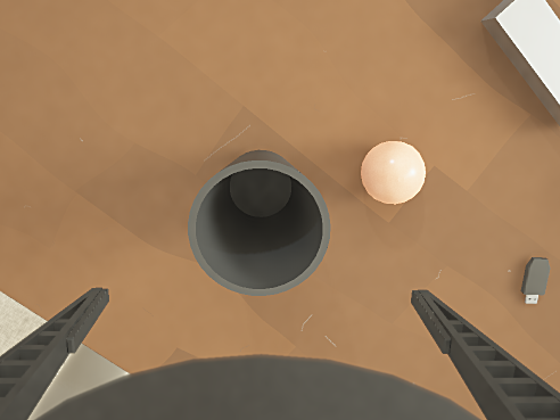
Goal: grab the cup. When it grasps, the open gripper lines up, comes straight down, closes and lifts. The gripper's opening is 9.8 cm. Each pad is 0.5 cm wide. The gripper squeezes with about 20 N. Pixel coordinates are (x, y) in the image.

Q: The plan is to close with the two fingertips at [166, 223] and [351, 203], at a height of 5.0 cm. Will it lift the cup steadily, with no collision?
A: Yes
